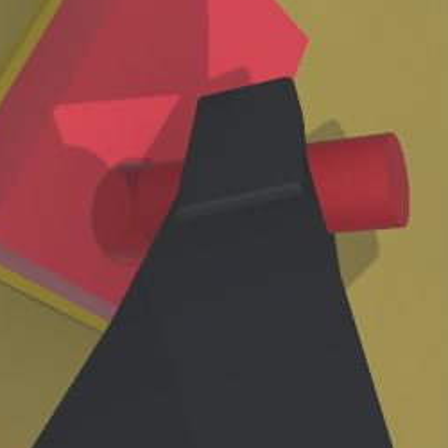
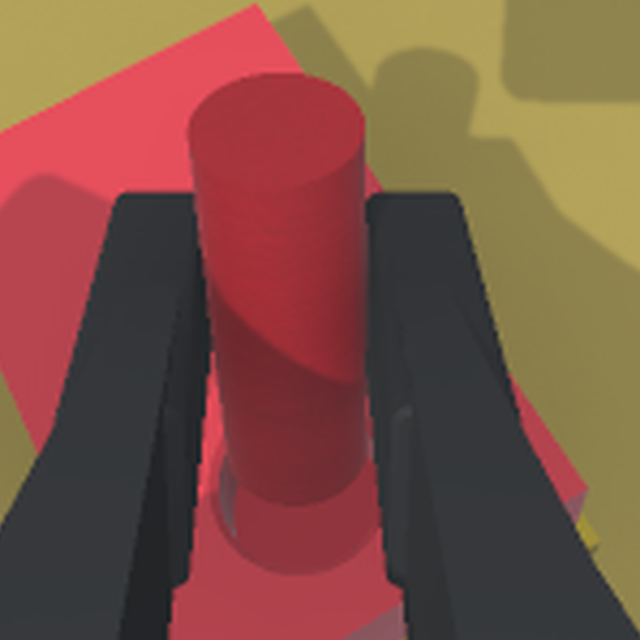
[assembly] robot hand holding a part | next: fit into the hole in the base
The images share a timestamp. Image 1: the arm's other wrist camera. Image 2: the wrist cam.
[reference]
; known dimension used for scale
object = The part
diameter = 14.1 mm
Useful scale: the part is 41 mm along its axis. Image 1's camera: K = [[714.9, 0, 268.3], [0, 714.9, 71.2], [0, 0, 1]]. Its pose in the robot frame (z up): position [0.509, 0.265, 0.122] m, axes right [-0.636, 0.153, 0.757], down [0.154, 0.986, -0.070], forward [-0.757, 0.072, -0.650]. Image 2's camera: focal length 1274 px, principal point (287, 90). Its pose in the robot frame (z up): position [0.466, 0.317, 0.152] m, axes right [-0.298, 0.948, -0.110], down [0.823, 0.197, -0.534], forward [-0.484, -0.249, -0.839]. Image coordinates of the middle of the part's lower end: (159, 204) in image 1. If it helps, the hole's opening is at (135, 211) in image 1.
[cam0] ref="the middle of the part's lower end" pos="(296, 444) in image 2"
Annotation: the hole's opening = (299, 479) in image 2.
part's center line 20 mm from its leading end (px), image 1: (267, 192)
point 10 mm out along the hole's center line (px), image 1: (175, 214)
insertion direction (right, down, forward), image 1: [-0.76, 0.07, 0.65]
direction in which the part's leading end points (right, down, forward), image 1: [-0.92, 0.16, 0.37]
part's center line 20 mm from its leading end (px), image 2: (287, 307)
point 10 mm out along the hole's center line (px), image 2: (288, 449)
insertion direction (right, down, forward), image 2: [0.11, 0.53, 0.84]
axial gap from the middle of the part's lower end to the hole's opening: 3.5 mm
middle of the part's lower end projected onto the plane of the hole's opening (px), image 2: (300, 454)
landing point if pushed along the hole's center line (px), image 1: (145, 203)

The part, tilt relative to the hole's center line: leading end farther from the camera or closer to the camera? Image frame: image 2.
closer

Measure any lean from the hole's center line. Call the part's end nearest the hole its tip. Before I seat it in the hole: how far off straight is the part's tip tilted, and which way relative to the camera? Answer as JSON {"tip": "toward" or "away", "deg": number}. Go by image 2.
{"tip": "toward", "deg": 17}

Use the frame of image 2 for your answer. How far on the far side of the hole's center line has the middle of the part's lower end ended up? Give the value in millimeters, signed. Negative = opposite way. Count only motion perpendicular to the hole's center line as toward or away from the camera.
2.3

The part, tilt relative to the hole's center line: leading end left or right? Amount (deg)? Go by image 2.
9° left

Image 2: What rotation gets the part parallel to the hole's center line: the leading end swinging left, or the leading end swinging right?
right

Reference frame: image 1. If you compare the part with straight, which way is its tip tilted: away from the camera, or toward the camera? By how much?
Toward the camera, 17 degrees

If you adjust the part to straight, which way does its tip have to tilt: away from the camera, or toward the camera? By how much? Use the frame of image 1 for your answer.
Away from the camera, 17 degrees

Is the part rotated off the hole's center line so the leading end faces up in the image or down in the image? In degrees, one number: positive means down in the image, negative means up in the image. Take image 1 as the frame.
9

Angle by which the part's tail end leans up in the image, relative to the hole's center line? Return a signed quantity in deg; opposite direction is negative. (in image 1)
9
